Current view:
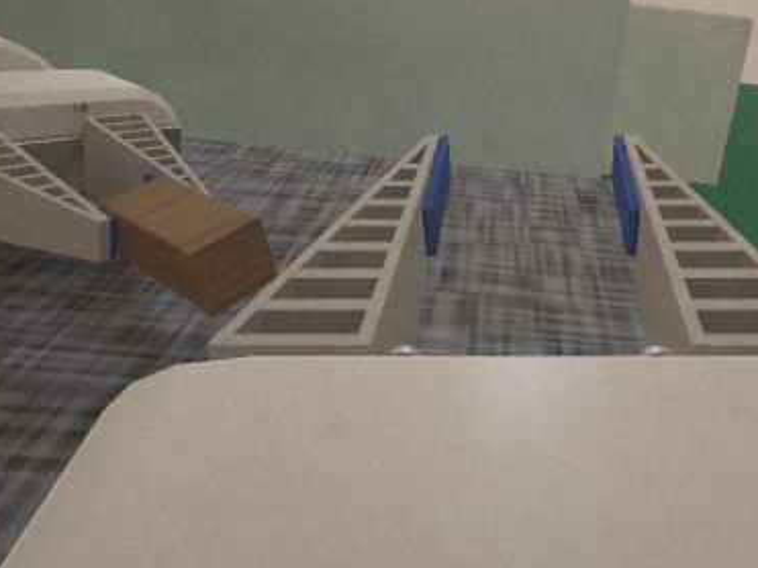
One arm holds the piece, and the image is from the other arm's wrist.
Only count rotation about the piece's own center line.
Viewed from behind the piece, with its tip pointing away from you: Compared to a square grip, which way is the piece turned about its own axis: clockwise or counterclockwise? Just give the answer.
clockwise

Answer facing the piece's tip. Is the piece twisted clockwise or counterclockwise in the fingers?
counterclockwise
